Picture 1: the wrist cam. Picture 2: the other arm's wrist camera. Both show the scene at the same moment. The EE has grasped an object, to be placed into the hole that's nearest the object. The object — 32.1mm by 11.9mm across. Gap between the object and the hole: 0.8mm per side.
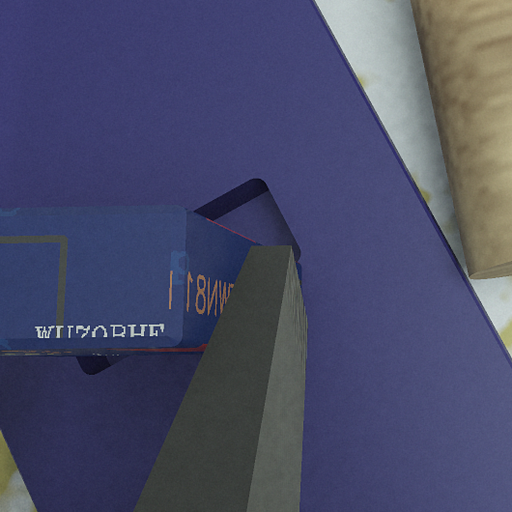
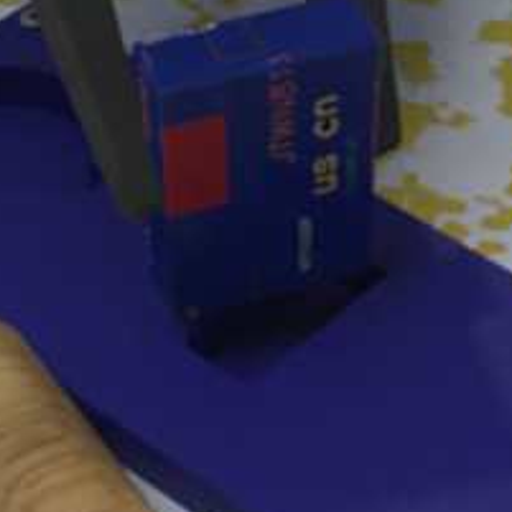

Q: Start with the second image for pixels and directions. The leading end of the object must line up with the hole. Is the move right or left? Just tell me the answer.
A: right
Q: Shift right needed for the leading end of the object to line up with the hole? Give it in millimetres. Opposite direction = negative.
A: 4.3
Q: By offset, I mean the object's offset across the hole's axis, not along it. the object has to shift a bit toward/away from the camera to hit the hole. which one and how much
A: toward, 3.5 mm
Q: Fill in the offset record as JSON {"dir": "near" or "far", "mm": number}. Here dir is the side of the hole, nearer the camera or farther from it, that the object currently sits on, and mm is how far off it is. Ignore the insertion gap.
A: {"dir": "far", "mm": 3.5}
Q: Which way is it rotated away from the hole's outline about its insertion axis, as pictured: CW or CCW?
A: CW
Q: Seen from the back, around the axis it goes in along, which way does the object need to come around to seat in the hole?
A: Counterclockwise
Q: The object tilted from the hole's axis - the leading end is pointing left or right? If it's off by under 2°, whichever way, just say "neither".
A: neither
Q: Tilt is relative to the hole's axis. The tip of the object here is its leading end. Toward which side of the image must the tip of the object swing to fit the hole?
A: Left
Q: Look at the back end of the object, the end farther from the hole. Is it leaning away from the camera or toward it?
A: Toward it
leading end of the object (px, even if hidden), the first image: (181, 309)
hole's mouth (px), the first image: (174, 275)
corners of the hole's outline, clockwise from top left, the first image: (45, 292), (260, 173), (305, 258), (86, 379)
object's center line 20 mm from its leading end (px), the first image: (114, 298)
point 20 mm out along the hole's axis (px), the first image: (102, 261)
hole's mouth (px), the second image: (287, 307)
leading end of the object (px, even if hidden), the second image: (261, 273)
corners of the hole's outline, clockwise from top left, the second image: (180, 343), (324, 233), (390, 272), (248, 387)
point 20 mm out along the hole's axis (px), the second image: (291, 206)
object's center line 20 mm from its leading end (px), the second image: (259, 172)
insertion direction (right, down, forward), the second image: [-0.05, 0.65, 0.76]
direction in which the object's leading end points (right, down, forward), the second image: [-0.02, 0.63, 0.78]
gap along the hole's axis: 3.7 mm
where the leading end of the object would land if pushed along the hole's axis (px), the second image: (260, 290)
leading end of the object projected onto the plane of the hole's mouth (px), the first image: (192, 310)
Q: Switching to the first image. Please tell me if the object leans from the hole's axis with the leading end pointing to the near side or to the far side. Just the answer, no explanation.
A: far side
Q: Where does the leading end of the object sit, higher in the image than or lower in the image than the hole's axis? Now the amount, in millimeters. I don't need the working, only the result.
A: 4.3 mm lower
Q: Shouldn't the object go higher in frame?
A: Yes
